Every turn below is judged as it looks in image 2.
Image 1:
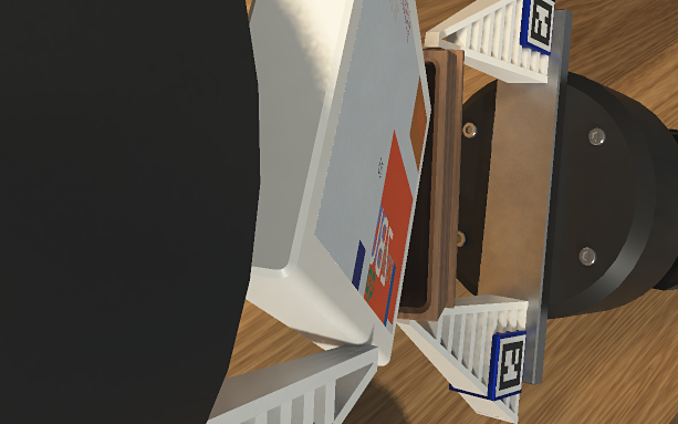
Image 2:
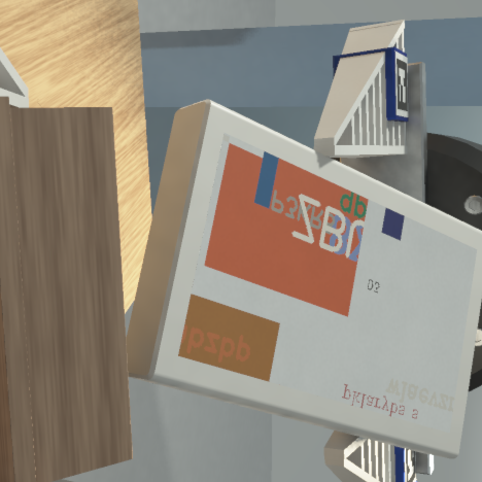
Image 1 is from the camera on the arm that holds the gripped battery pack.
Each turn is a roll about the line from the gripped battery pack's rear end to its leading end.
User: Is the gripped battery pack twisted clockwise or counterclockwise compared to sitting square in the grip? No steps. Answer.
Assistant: Counterclockwise
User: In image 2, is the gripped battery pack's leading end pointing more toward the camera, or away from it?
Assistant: Toward
